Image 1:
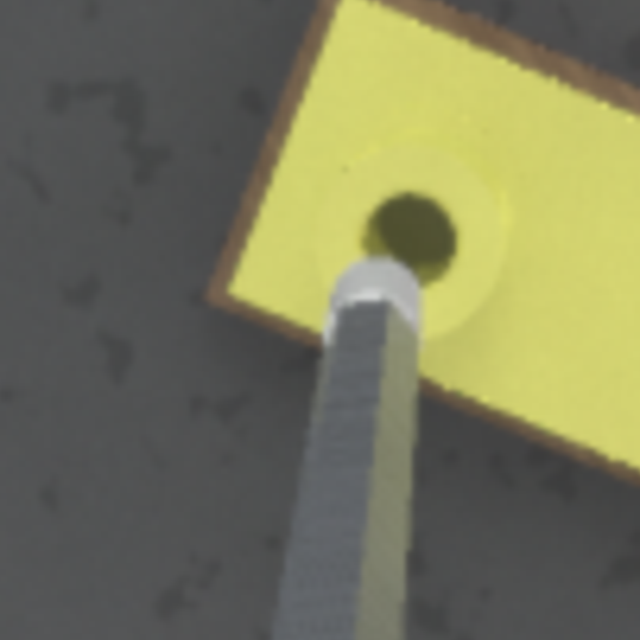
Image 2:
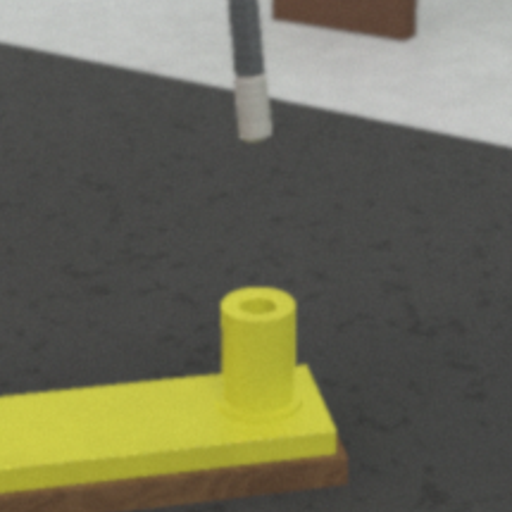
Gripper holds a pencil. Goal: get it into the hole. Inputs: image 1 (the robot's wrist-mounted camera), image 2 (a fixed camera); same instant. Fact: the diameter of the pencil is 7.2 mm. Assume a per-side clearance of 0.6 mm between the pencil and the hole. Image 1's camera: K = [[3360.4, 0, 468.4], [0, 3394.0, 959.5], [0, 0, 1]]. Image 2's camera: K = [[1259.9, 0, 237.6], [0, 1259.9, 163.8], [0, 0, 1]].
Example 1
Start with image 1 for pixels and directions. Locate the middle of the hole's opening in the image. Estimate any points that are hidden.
(409, 242)
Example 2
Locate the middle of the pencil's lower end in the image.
(376, 301)
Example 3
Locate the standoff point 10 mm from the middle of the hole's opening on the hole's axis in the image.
(403, 252)
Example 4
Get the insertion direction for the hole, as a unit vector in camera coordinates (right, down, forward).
[0.03, -0.29, 0.96]
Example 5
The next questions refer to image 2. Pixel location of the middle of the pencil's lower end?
(256, 138)
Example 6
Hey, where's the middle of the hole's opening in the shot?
(258, 304)
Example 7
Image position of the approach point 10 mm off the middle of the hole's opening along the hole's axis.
(257, 265)
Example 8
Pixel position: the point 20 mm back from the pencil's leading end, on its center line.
(247, 50)
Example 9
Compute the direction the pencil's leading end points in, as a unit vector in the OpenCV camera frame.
[0.10, 0.95, 0.29]
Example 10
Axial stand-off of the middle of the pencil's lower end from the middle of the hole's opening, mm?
40.5 mm
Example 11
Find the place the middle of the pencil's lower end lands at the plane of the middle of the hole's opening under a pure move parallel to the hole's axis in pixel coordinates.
(257, 302)
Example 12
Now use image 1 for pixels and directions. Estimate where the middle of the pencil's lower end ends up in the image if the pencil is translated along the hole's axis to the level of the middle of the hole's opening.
(403, 253)
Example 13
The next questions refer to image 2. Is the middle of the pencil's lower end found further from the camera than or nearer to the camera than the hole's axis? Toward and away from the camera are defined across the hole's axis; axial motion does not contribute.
Further
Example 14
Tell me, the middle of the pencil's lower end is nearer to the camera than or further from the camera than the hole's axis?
Further
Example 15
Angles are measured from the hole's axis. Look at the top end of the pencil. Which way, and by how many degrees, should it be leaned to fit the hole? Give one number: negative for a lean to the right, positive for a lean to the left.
-5°
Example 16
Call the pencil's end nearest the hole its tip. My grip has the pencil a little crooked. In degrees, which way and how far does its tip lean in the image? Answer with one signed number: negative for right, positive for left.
-5°
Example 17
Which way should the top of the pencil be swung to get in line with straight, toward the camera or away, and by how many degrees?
Toward the camera, 4°
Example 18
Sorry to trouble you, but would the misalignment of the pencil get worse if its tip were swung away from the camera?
No
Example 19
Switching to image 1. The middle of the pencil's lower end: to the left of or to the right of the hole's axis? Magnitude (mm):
0.5 mm left
